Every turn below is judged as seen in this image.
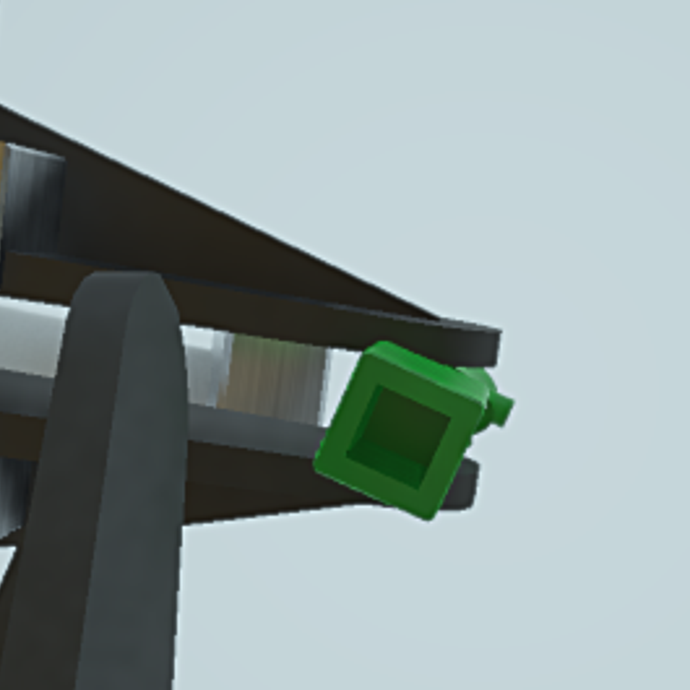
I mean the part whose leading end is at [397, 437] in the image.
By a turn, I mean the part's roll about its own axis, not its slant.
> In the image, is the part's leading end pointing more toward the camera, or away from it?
Toward
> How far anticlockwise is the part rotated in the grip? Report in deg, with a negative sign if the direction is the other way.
-15.6
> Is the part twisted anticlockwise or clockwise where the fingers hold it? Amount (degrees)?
15.6 degrees clockwise
